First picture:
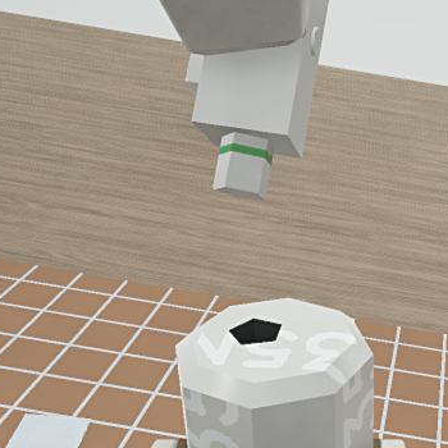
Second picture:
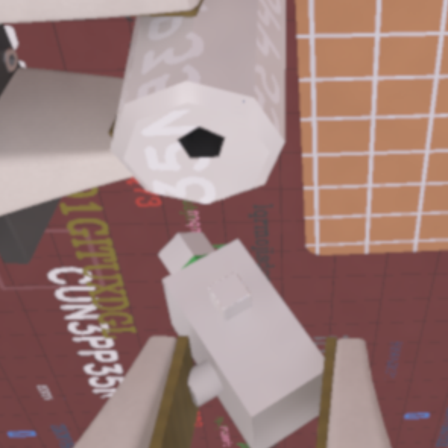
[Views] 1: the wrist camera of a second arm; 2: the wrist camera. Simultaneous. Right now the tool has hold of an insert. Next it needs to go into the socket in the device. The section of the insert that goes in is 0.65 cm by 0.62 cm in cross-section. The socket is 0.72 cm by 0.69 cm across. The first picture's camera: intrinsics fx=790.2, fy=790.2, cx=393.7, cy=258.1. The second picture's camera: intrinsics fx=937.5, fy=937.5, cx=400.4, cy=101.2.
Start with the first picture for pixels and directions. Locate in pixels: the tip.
(239,193)
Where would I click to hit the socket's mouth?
(256,331)
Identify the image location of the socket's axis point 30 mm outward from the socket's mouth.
(240,109)
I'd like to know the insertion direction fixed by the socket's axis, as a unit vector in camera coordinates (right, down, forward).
[-0.01, 0.91, 0.42]
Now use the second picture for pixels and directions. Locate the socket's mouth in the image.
(202,143)
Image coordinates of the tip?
(180,246)
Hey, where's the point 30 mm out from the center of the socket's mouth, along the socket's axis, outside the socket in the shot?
(186,309)
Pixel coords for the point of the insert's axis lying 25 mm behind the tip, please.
(278,391)
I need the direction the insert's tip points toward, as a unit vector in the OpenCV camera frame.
[-0.60, -0.63, 0.50]
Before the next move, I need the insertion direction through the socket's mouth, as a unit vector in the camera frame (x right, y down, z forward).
[-0.09, -0.67, 0.73]
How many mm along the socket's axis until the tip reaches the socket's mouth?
20.1 mm
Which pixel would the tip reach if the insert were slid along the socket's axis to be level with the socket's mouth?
(191,142)
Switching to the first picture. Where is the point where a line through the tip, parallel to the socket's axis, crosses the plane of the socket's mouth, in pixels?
(250,337)
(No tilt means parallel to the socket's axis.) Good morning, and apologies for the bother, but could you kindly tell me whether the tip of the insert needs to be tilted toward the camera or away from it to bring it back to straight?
Away
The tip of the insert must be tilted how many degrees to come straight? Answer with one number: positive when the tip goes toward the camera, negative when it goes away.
-30°
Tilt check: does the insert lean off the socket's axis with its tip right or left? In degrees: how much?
left, 14°
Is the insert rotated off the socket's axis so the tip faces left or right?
left
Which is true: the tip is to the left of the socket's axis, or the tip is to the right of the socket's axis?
left
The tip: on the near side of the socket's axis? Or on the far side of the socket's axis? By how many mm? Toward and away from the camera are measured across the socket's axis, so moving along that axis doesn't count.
near side, 1.3 mm
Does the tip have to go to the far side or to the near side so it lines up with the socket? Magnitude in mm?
far side, 1.3 mm
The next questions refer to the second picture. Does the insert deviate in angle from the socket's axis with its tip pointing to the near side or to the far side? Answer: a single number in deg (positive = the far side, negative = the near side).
0
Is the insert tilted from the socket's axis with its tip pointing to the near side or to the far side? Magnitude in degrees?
0°
